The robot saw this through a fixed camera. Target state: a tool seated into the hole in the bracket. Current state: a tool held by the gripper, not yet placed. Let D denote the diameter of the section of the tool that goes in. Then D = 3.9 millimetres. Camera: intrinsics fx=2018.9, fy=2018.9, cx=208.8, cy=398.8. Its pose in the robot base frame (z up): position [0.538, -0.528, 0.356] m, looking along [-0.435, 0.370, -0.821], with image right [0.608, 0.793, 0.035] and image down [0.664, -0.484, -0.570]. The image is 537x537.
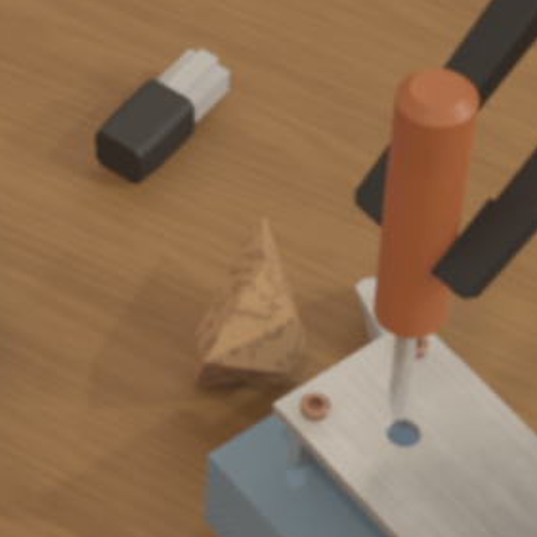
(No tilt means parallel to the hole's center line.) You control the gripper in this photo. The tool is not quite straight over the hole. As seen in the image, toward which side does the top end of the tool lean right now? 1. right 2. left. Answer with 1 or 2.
2
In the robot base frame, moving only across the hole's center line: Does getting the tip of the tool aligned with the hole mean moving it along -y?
No
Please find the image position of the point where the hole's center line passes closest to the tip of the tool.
(408, 410)
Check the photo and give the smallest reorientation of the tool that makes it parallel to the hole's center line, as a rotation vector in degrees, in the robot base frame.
[0, 3, 0]
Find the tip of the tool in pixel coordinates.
(395, 419)
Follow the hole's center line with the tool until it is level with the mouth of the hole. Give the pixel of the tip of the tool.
(391, 441)
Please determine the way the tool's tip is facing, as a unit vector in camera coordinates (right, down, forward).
[0.00, 0.61, 0.79]
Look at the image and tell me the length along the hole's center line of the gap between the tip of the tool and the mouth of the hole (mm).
7.2 mm
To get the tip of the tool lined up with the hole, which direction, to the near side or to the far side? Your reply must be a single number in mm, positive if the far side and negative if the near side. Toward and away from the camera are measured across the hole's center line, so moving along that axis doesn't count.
+2.5
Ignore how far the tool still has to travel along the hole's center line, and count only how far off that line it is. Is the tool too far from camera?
No
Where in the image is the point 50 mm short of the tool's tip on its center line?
(419, 234)
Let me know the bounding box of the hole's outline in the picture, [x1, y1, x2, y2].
[386, 418, 420, 446]
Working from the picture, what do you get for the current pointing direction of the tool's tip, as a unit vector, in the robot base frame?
[0.06, -0.01, -1.00]
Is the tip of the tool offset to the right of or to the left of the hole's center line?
Left
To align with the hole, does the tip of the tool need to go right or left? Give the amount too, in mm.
Right, 1.9 mm
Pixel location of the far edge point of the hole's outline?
(406, 419)
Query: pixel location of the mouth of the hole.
(403, 432)
